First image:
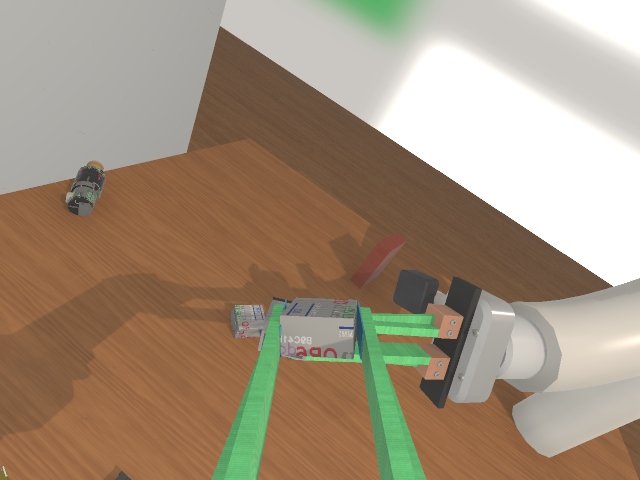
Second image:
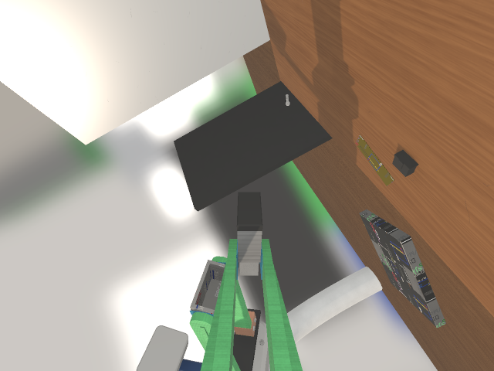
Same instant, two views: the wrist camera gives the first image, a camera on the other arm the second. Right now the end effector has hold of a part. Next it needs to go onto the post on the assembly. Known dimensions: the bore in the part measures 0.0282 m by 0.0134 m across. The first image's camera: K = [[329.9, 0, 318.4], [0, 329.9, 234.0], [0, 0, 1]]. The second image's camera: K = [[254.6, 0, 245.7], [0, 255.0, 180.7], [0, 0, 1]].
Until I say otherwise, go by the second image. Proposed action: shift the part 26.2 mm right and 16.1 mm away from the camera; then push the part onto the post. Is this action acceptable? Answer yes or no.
No. Swing the part's rear end 3 degrees right and 10 degrees towards the camera, pivoting on its leading end. Roll it 14 degrees clockwise, as seen from its rear end. Then make that move, and guide it straight on.
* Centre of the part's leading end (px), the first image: (326, 315)
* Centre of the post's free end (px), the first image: (283, 345)
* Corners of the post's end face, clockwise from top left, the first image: (261, 330), (309, 341), (304, 360), (257, 350)
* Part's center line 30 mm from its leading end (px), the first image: (316, 335)
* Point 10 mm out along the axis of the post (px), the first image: (281, 355)
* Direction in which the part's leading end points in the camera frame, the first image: [0.16, -0.07, 0.99]
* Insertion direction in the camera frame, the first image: [0.01, -0.17, 0.99]
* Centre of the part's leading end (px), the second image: (212, 285)
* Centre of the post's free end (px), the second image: (248, 258)
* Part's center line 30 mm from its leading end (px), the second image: (213, 300)
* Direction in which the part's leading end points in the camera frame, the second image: [0.06, -0.68, -0.73]
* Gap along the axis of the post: 3.5 mm
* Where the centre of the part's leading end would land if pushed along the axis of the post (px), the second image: (211, 282)
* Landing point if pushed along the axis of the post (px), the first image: (325, 312)
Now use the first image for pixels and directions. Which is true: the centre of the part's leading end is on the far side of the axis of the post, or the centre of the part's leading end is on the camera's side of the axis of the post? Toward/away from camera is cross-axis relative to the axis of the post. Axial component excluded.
Camera's side
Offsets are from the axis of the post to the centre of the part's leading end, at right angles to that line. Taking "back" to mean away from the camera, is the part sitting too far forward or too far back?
too far forward
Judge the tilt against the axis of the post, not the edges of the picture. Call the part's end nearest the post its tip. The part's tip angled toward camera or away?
away
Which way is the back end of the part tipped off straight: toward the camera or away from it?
The back end is tipped toward the camera.
